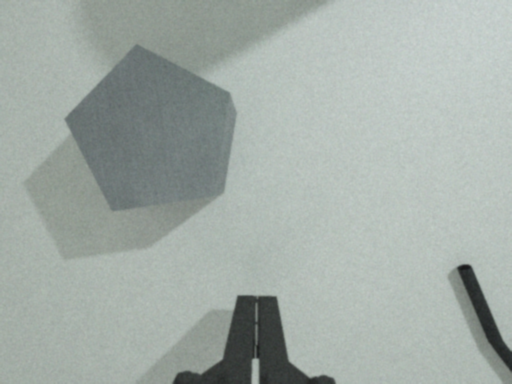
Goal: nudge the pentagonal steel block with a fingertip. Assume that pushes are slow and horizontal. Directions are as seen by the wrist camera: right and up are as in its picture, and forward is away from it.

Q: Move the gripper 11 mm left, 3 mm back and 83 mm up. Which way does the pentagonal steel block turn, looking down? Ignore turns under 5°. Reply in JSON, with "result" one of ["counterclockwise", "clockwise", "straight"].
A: {"result": "counterclockwise"}

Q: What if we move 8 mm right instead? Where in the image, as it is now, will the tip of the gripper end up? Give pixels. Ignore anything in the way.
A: (272, 303)
